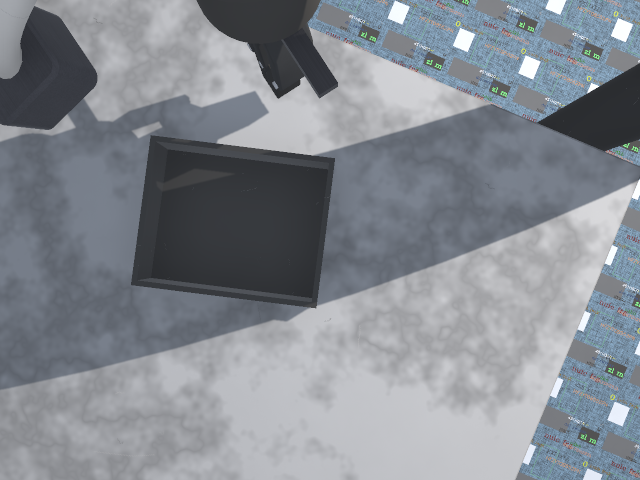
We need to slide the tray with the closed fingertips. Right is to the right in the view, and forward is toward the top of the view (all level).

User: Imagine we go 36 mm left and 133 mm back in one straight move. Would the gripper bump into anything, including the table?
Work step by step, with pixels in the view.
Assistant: Path of the gripper's tip: (281, 80) to (232, 263)
Height above the table: 34 mm to 34 mm
Nothing is in the way.
Answer: No
